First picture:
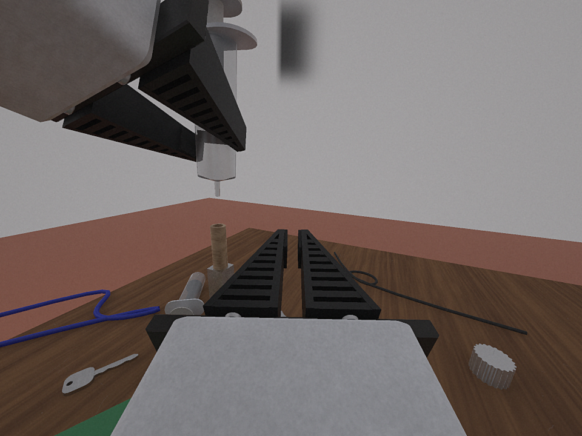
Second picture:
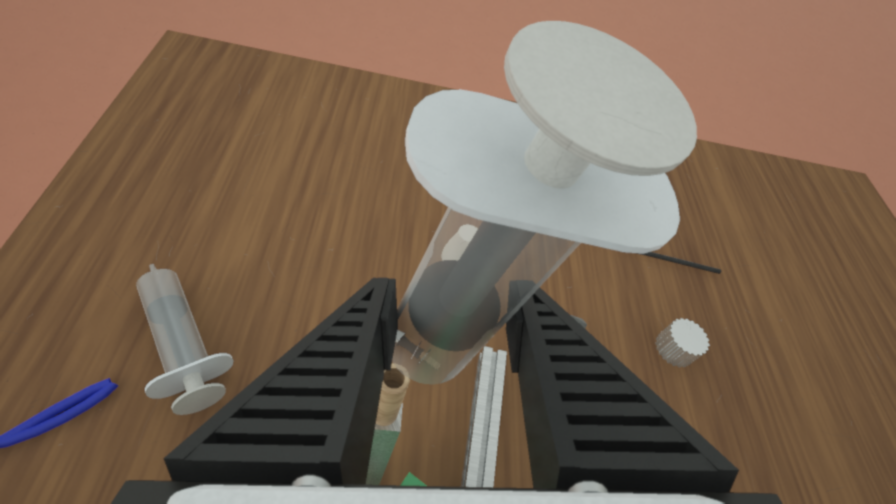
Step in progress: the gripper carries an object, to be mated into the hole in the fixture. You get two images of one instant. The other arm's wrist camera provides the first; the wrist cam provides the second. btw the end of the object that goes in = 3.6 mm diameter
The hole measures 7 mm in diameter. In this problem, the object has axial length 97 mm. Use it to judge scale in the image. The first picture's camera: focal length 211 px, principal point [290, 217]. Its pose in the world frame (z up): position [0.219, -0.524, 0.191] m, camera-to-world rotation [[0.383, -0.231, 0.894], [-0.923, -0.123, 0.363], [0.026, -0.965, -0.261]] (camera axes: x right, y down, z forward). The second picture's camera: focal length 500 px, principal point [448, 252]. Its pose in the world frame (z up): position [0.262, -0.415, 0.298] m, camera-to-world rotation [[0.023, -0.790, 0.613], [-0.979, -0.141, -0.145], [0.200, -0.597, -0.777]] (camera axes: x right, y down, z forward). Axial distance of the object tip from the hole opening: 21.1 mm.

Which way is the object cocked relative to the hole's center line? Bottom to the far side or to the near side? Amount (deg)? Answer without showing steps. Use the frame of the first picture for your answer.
Far side, 6.6°

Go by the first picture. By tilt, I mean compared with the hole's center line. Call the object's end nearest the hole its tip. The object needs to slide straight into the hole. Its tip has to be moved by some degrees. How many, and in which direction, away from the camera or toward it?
6.6 degrees, toward the camera.

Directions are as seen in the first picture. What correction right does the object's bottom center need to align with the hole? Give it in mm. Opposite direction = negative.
-1.0

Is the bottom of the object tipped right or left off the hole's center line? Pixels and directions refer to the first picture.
Left

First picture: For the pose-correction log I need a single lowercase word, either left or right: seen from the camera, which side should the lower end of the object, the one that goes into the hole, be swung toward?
right

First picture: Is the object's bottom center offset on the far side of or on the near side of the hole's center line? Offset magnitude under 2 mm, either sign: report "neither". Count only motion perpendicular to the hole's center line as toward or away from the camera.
Near side
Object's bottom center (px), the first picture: [217, 196]
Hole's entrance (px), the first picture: [217, 225]
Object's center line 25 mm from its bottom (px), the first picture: [216, 155]
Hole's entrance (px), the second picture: [393, 378]
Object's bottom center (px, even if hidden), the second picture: [415, 359]
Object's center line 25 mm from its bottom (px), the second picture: [441, 323]
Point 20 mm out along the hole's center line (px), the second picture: [402, 350]
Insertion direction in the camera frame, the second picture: [-0.20, 0.60, 0.78]
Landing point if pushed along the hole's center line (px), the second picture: [405, 388]
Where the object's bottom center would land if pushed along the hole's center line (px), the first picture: [219, 227]

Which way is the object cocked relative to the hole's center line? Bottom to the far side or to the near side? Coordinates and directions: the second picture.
Far side
